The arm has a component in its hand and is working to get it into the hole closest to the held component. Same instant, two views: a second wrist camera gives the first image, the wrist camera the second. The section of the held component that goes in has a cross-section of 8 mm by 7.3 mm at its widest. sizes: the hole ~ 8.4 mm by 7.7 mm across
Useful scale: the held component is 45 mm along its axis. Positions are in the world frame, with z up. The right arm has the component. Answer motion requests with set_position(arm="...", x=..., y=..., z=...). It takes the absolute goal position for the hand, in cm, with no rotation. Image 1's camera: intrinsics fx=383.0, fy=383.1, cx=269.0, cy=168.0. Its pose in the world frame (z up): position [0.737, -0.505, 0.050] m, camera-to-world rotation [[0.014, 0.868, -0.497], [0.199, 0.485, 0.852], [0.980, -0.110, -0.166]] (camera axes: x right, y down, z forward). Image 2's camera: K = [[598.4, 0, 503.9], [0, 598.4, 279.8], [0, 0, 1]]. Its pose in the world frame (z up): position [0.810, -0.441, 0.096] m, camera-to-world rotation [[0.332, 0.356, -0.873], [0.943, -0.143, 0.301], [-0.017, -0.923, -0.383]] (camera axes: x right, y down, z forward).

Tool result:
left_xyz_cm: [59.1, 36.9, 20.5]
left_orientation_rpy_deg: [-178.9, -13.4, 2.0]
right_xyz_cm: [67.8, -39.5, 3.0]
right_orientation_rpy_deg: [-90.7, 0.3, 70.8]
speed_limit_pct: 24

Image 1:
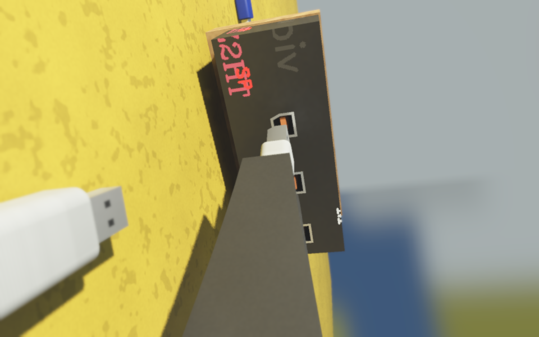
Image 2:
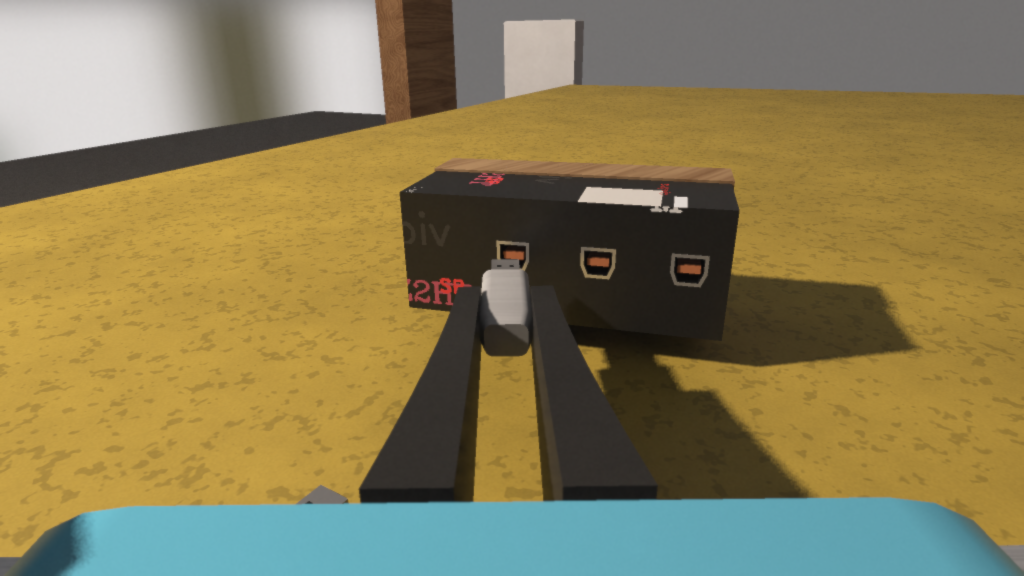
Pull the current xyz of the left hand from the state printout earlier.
[59.1, 36.9, 20.5]

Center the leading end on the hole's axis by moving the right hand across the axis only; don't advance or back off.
set_position(arm="right", x=67.8, y=-39.5, z=3.1)
